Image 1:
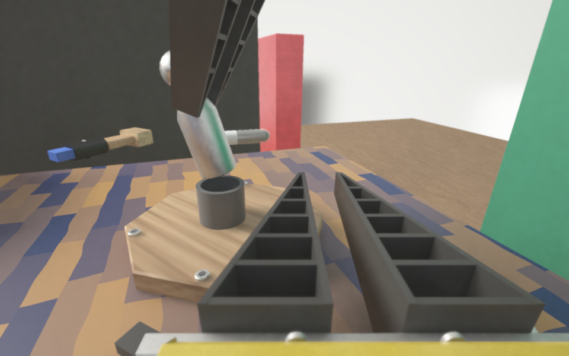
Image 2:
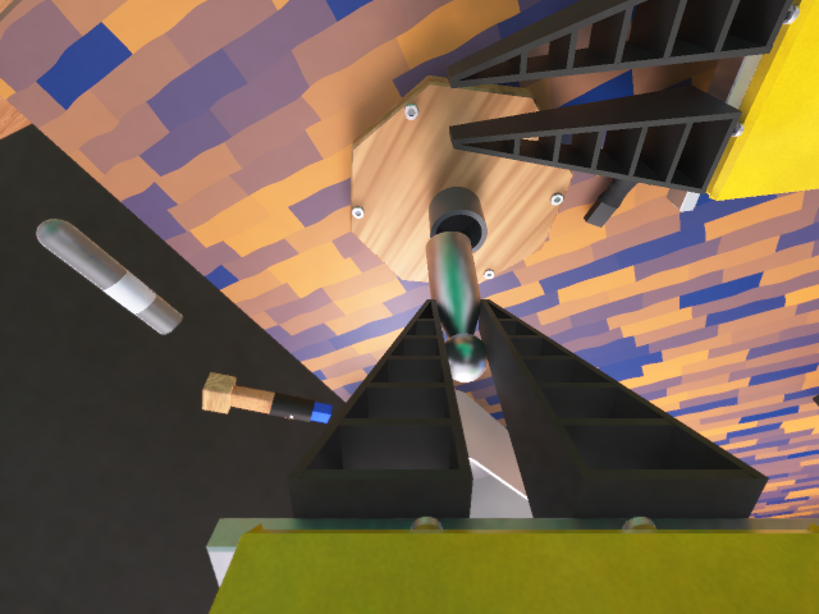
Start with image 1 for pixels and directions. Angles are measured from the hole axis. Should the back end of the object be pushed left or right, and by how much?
Right, 15°
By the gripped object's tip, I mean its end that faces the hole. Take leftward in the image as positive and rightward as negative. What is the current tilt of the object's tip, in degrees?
-15°
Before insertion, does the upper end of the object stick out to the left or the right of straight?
left
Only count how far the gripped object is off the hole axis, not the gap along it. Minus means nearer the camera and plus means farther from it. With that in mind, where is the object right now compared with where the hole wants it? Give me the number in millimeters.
+6 mm
